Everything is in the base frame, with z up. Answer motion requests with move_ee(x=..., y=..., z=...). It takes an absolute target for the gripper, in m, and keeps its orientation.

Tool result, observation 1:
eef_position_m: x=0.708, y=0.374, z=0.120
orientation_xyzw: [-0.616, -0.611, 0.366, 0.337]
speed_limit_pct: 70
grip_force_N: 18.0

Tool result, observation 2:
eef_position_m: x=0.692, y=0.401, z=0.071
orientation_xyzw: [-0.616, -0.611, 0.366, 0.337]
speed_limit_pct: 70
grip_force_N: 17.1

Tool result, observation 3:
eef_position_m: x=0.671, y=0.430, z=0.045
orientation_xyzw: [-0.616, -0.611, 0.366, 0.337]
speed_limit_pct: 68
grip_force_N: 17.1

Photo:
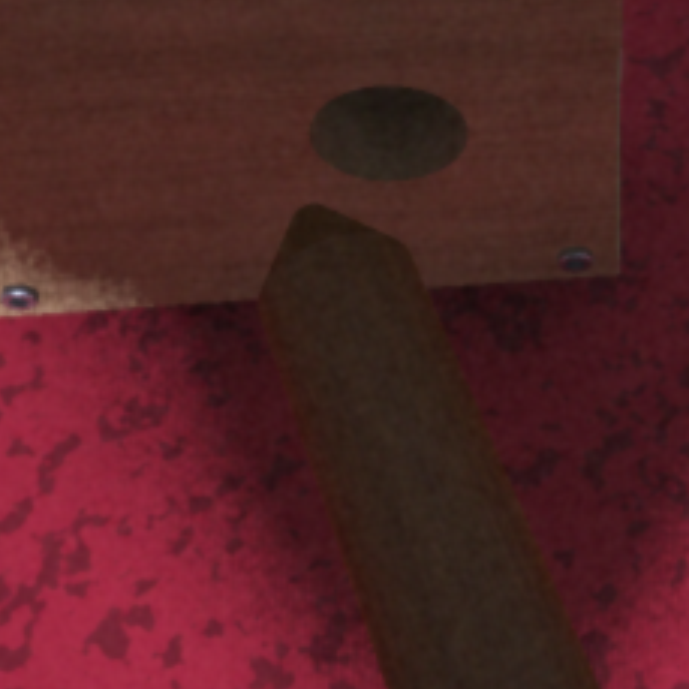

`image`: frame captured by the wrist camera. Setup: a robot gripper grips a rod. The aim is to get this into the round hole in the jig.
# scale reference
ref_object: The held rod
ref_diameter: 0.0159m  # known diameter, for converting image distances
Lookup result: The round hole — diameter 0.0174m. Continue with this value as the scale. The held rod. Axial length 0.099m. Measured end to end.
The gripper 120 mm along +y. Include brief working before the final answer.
Now at x=0.671, y=0.430, z=0.045
Move by x=0.000, y=0.120, z=0.000
x: 0.671 + 0.000 = 0.671
y: 0.430 + 0.120 = 0.550
z: 0.045 + 0.000 = 0.045
=> move_ee(x=0.671, y=0.550, z=0.045)

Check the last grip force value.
17.1 N
